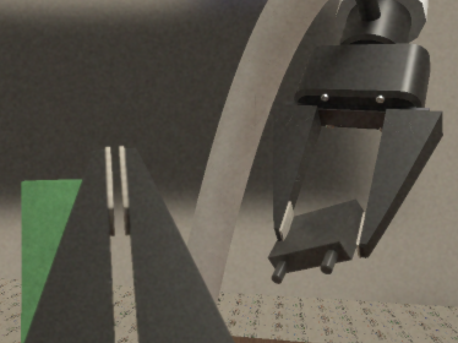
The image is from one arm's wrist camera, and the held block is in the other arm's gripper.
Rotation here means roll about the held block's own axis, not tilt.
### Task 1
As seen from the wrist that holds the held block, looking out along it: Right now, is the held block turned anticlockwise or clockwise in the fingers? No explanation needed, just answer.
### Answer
Clockwise
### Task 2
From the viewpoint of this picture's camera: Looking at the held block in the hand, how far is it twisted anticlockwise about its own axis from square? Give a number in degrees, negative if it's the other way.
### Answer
28
